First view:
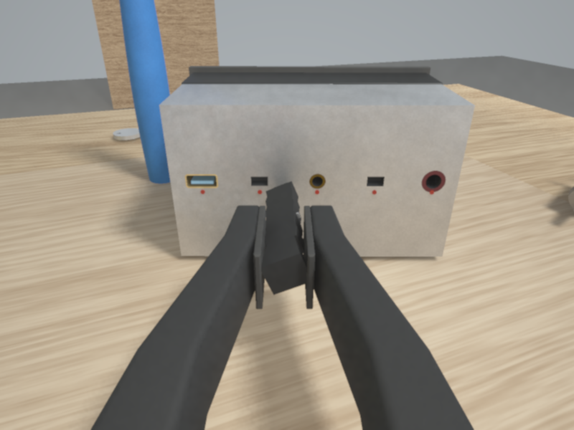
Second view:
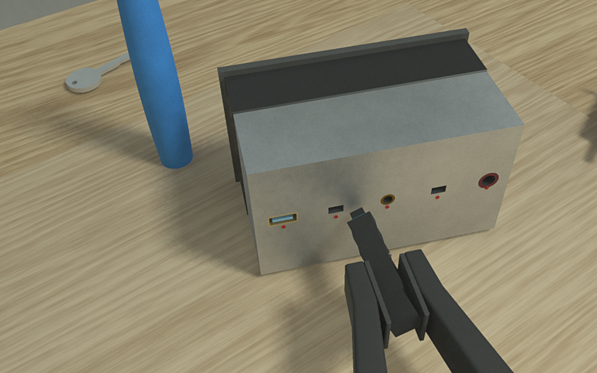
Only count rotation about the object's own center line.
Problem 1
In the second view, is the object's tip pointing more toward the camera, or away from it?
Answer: away
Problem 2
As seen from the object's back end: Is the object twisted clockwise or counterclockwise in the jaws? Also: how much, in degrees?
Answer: counterclockwise, 22°
